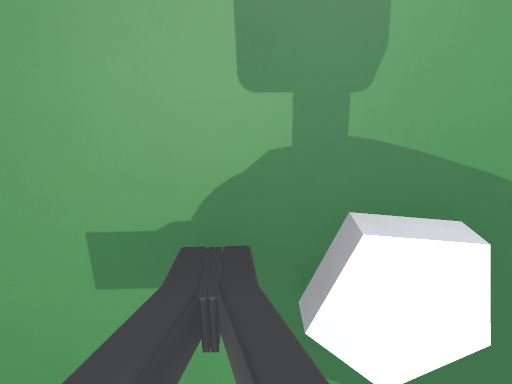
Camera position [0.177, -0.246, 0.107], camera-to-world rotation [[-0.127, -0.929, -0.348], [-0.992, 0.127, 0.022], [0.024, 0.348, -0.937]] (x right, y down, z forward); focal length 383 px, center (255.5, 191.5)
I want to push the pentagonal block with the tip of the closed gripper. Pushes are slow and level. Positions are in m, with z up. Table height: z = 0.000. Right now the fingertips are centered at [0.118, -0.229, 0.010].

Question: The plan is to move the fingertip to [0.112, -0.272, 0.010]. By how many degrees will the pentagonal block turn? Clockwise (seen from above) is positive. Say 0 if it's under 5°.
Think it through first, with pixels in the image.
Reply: The push goes from [216, 270] to [365, 269].
In the image, it goes mostly right.
The center of mass is at [396, 298]. Projected to the push's height, it's at [400, 303].
The push's line passes above the center of mass.
Pushing right, above the center of mass, turns it clockwise.
Answer: 12

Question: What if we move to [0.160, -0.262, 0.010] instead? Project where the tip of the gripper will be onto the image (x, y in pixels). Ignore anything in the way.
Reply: [319, 113]

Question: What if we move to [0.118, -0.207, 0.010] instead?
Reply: [142, 279]

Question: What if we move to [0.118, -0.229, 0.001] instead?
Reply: [218, 254]

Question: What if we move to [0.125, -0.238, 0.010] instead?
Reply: [246, 247]

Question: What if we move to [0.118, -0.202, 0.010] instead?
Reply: [124, 281]
